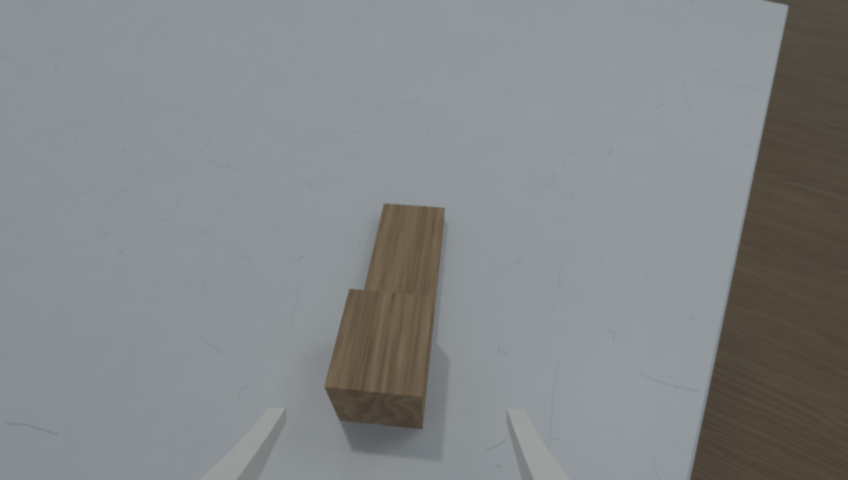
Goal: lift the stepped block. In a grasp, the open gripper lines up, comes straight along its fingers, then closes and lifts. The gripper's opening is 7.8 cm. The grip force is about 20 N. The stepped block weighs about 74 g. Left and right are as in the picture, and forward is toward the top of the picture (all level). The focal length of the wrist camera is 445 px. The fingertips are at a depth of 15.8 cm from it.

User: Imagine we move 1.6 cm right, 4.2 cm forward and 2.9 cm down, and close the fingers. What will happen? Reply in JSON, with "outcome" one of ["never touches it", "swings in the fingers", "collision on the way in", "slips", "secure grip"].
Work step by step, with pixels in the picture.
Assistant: Open fingertips: (354, 342) and (522, 342)
Their height above the table: 3.2 cm
Way in: a finger hits the stepped block at (336, 361).
Answer: {"outcome": "collision on the way in"}
